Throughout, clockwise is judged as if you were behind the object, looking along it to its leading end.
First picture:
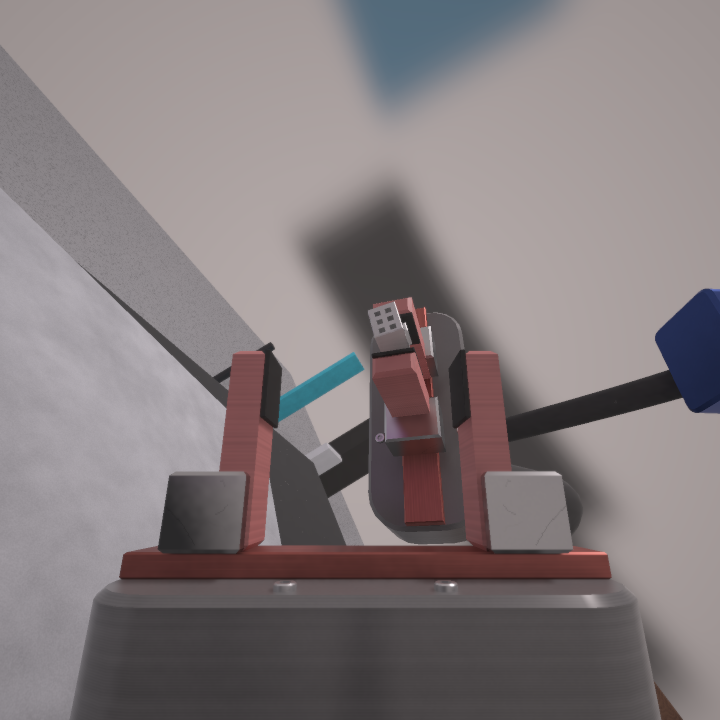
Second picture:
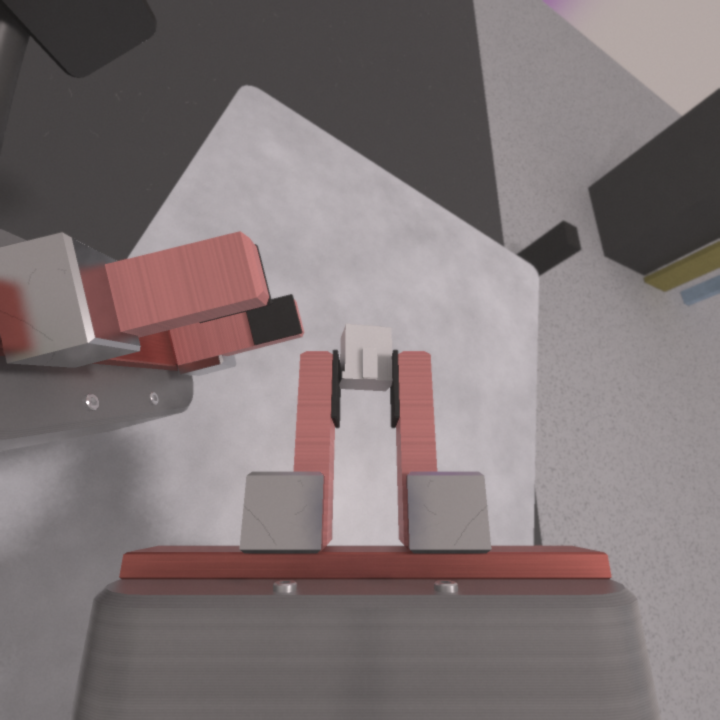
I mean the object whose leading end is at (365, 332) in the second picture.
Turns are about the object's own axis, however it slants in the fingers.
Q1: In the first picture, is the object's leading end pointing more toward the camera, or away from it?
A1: toward

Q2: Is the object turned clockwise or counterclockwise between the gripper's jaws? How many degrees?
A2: clockwise, 12 degrees
